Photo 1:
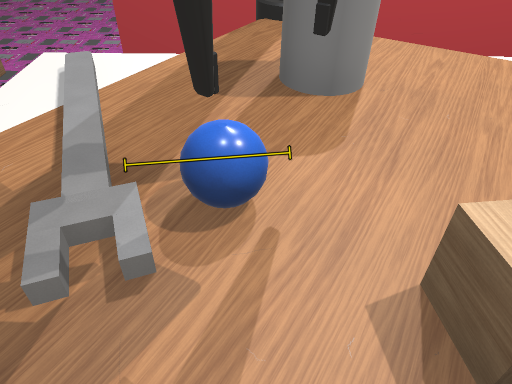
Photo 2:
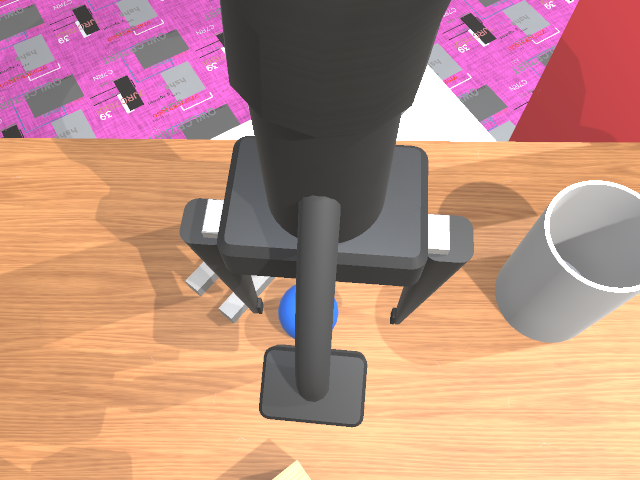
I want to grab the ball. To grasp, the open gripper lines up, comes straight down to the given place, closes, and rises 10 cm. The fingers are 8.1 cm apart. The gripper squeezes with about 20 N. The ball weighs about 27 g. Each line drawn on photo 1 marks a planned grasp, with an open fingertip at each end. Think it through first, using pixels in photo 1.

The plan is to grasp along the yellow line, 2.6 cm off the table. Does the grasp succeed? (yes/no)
Open fingertips: (125, 165) and (289, 152)
Way in: clear.
The fingers overlap it by 1.8 cm from their tips.
Width at the pads: 4.2 cm
Once gripped, the pads press on it about 10° from head-on.
Weight: about 27 g
Center of mass: (224, 164), 0.1 cm horizontally from the middle of where it's gripped
The pads can hold that.
Answer: yes
